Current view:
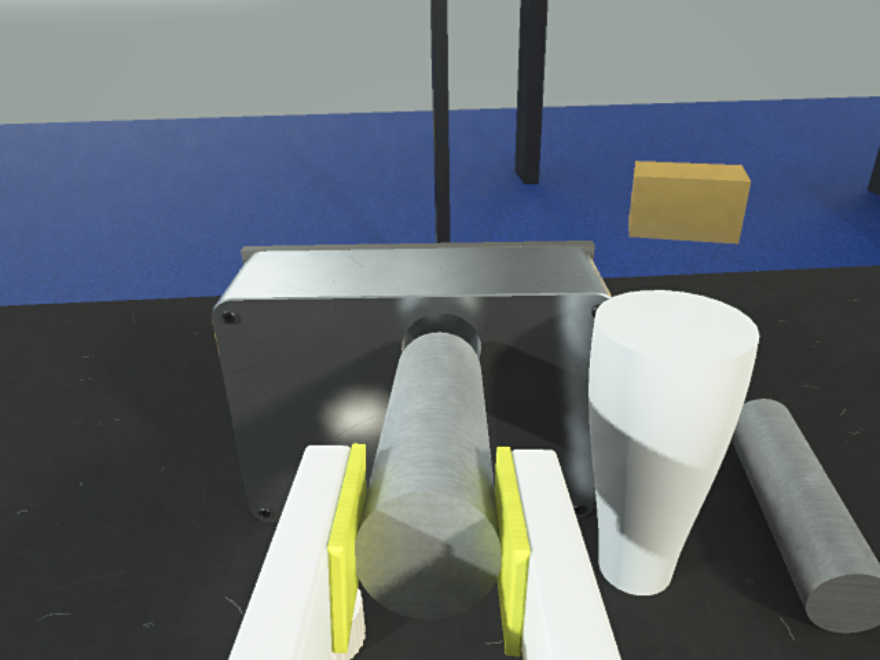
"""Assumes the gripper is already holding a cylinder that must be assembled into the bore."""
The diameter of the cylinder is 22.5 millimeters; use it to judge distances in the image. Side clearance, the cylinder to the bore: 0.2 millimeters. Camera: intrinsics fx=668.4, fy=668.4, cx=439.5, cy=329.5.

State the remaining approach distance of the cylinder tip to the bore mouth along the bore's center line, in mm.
14.2 mm
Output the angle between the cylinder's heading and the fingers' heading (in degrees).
4.0
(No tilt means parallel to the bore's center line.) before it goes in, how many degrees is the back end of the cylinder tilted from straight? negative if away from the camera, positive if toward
+11.3°
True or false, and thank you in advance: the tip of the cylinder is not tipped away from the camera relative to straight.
False
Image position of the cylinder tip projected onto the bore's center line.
(441, 374)
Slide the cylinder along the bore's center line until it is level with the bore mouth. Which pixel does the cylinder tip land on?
(439, 346)
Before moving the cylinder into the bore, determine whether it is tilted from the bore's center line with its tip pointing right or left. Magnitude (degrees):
1.0° right
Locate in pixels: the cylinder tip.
(439, 372)
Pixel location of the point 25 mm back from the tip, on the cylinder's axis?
(436, 408)
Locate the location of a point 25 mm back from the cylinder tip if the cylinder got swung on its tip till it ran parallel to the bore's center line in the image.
(438, 427)
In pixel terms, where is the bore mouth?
(441, 348)
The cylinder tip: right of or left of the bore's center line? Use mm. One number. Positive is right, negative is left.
-0.5
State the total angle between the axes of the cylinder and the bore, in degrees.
11.4
